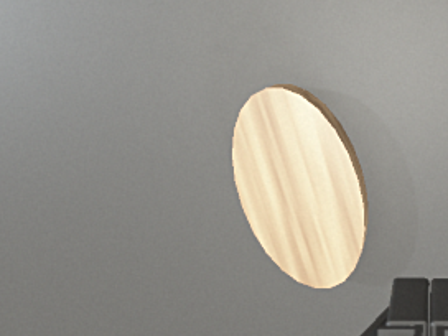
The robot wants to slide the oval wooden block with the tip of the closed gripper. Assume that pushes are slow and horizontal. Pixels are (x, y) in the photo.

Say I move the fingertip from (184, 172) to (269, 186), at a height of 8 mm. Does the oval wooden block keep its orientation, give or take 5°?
Yes

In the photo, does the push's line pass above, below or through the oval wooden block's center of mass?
Through it

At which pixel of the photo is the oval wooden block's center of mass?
(303, 188)

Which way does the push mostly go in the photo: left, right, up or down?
right
